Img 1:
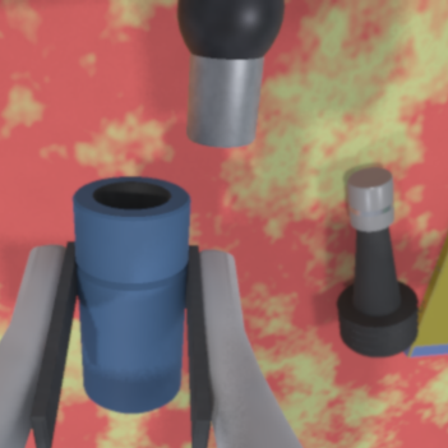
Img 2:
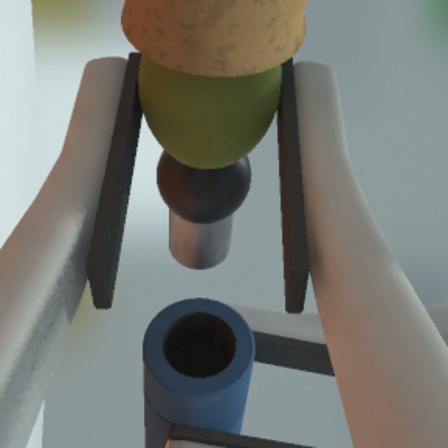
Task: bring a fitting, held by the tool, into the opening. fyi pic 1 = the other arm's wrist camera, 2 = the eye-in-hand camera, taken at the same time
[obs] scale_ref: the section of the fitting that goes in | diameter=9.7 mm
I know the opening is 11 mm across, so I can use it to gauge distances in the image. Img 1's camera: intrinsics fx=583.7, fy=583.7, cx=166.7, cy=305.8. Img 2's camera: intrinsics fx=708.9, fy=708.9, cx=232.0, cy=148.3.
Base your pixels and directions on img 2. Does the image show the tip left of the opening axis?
yes
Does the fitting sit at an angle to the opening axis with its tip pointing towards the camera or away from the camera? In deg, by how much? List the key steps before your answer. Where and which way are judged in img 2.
If it were straight, the fitting would be seen about 39° from end-on
It's seen about 39° from end-on
Its tail end leans 39 - 39 = 0°
So: 0 degrees
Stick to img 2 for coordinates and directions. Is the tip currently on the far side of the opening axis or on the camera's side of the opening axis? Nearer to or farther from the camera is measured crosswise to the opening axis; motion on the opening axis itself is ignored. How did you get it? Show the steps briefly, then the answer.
Img 2: tip at x=199, y=246, opening at x=199, y=343
Img 1: tip at x=220, y=138, opening at x=132, y=194
Let g be the gap along the axis, d the offset away from img 2's camera, and s the offset to the right in img 2
s ≈ -1.1 mm
In img 2 it looks 14.8 mm out along the axis: 0.52 g + 0.86 d + 0.01 s = 14.8
In img 1 it looks 7.9 mm out along the axis: 0.93 g - 0.01 d - 0.35 s = 7.9
Solving: g = 8.2 mm, d = 12.3 mm
So: far side
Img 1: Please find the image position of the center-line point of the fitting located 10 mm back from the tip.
x=226, y=61
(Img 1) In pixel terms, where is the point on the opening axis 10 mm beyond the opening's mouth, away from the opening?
x=131, y=124
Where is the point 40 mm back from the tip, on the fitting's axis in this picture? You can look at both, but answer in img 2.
x=213, y=34
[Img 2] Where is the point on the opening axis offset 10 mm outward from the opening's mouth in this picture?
x=202, y=306
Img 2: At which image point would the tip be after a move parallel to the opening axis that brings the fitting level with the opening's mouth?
x=197, y=276
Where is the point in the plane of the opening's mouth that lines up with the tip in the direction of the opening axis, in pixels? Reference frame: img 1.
x=216, y=193
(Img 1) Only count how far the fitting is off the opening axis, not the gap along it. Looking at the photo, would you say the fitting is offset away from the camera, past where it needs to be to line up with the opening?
Yes
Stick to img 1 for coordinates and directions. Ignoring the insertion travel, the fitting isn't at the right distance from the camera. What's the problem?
It's too far from the camera.
